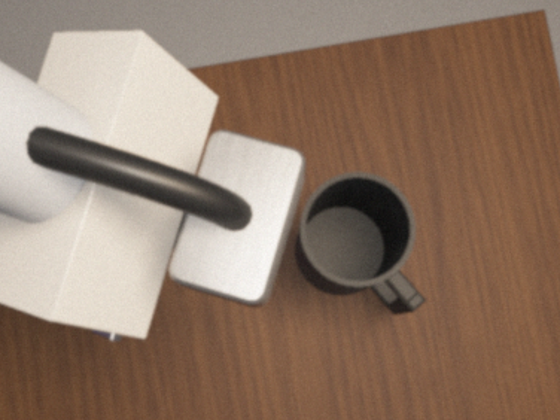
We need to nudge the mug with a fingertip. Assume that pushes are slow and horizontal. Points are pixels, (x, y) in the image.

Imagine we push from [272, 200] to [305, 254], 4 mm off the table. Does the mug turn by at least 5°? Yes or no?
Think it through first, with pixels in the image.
In the image, it goes mostly down.
The center of mass is at [353, 248]. Projected to the push's height, it's at [346, 255].
The push's line passes left of the center of mass.
Pushing down, left of the center of mass, turns it counterclockwise.
Answer: Yes
